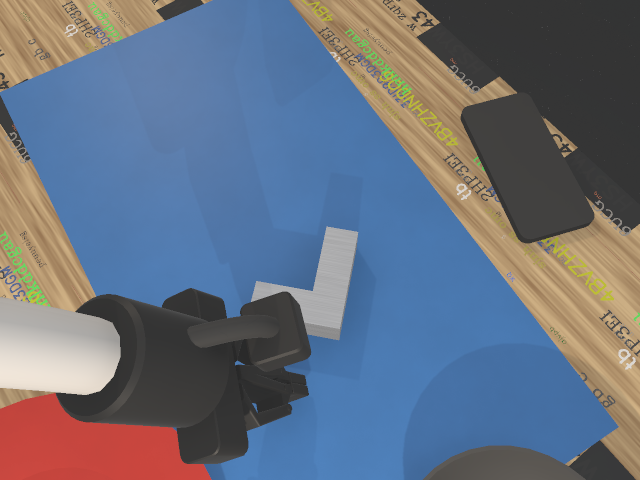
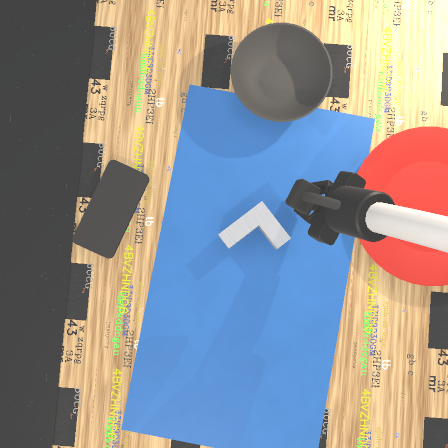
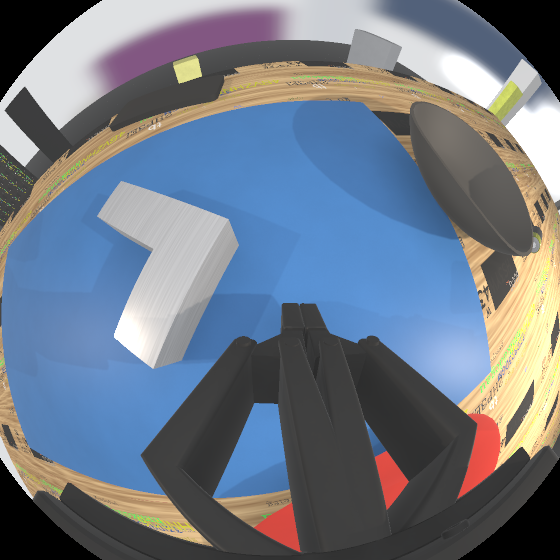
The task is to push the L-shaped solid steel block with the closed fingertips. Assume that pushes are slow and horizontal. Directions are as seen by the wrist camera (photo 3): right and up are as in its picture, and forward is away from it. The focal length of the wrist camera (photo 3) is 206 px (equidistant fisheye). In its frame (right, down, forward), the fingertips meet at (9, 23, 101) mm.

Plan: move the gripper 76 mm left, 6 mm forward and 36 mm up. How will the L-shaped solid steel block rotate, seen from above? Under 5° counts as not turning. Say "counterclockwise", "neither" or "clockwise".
neither

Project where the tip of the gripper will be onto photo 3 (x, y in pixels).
(164, 257)

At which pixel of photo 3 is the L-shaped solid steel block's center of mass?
(161, 254)

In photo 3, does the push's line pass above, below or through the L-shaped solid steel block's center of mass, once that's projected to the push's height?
Through it

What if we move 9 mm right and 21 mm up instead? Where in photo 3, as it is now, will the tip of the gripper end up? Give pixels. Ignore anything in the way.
(316, 284)

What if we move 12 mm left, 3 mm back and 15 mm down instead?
(272, 356)

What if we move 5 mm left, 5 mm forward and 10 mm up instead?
(288, 306)
